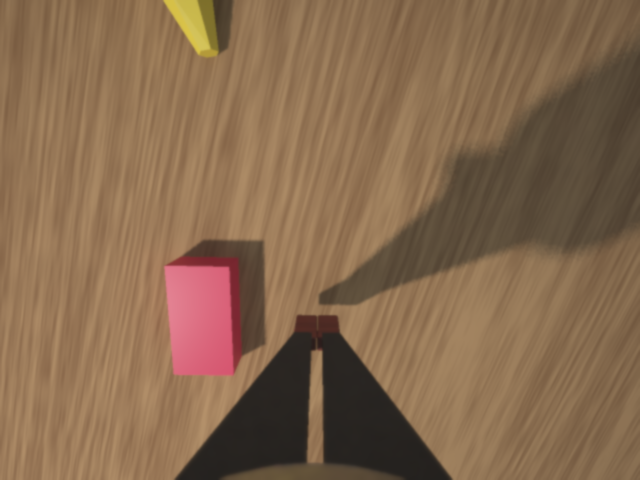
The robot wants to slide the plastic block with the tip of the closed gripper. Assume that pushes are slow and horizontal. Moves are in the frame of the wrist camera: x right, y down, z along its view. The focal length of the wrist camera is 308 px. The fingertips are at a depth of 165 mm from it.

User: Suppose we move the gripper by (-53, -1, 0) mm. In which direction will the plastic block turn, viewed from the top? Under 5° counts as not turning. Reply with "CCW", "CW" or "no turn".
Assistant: no turn
